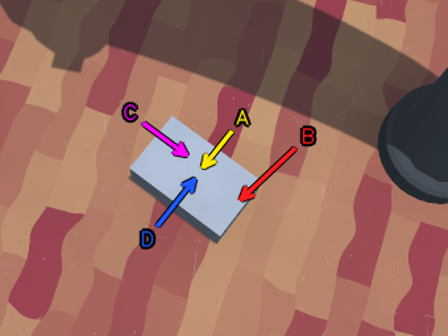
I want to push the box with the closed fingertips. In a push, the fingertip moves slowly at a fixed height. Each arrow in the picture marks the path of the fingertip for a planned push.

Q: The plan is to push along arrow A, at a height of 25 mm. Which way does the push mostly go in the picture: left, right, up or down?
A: down

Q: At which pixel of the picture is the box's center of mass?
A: (194, 180)

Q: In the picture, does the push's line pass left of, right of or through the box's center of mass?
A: Through it

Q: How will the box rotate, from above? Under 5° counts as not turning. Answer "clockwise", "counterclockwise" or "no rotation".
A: no rotation
